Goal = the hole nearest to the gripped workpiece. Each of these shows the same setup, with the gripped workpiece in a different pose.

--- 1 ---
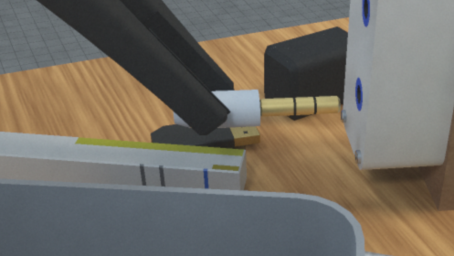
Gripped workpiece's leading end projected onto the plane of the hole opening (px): (359, 103)
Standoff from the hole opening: 0.8 cm

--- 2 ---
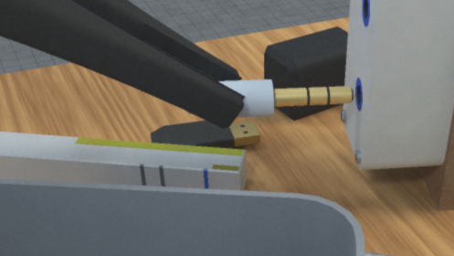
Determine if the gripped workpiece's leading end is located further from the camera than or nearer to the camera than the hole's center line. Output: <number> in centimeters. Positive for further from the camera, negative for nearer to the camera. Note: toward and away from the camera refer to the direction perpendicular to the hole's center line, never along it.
0.0
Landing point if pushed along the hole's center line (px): (359, 94)
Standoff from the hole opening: 0.2 cm

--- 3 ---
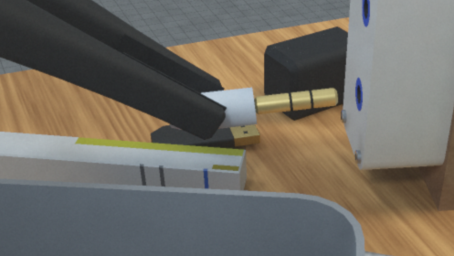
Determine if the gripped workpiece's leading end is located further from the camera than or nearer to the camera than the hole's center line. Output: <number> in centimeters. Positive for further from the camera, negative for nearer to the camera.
-0.5
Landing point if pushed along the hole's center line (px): (362, 95)
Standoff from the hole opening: 0.9 cm

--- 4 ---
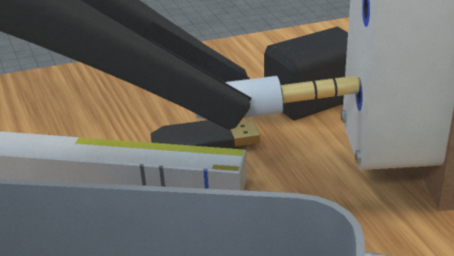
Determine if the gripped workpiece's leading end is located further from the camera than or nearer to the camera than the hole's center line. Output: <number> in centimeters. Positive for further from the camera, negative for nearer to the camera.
-0.3
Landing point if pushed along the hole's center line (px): (360, 84)
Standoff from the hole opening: 0.0 cm

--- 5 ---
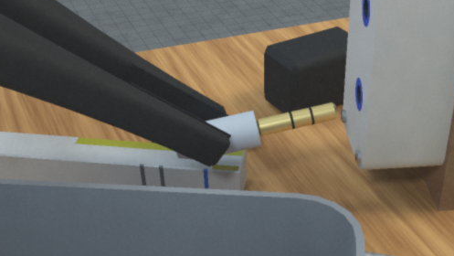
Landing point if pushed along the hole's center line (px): (359, 109)
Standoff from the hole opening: 0.9 cm

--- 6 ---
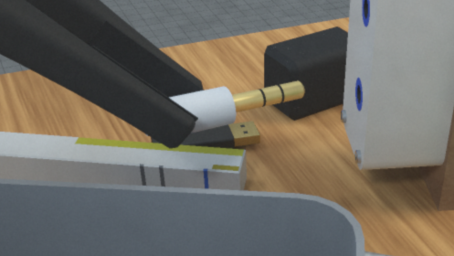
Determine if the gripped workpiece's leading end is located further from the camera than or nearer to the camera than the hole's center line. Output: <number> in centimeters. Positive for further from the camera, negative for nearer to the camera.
0.3
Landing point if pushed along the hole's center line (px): (357, 86)
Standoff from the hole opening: 2.1 cm

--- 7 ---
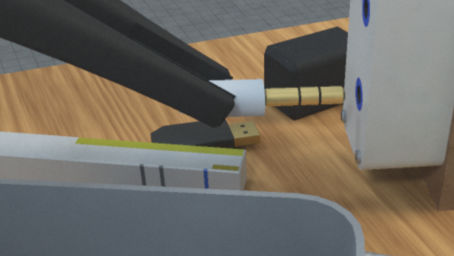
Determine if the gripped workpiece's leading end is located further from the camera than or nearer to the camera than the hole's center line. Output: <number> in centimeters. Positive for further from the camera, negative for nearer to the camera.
0.0
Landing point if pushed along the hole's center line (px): (359, 94)
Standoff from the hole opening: 0.6 cm
